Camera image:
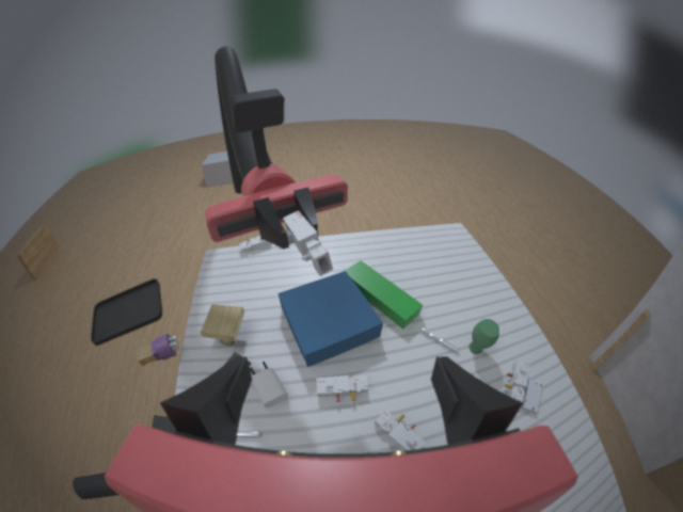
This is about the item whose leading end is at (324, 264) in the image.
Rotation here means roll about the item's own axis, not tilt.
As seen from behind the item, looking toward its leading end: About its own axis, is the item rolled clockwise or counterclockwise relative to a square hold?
clockwise
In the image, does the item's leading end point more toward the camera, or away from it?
toward
